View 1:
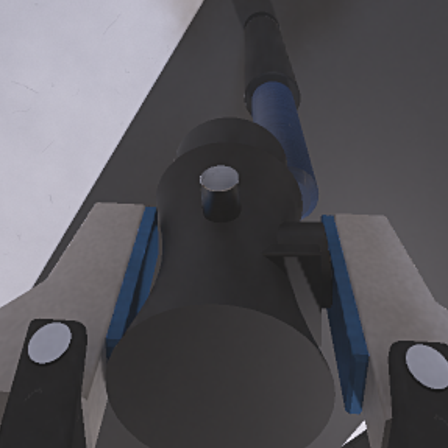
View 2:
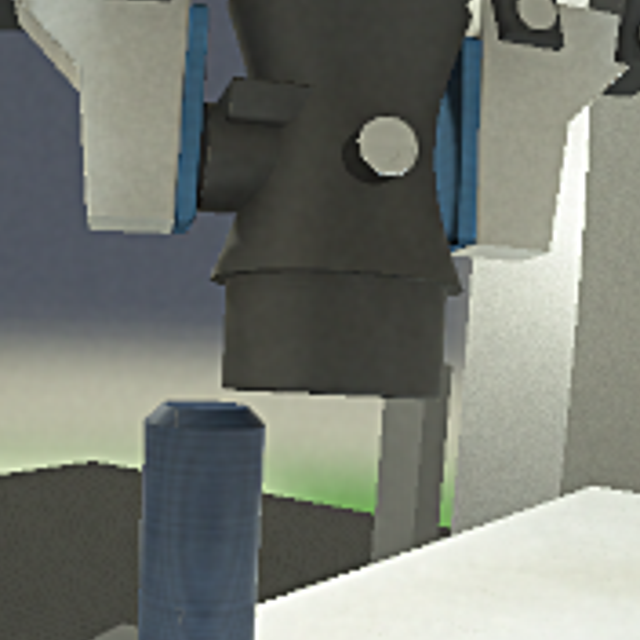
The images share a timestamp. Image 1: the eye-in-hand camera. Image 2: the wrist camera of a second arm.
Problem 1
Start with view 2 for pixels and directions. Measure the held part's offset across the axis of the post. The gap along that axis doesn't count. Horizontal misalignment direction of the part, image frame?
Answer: right
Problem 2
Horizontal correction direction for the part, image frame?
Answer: left
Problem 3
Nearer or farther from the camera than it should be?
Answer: nearer
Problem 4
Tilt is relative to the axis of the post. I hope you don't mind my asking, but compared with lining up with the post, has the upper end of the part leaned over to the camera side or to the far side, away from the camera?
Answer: Far side
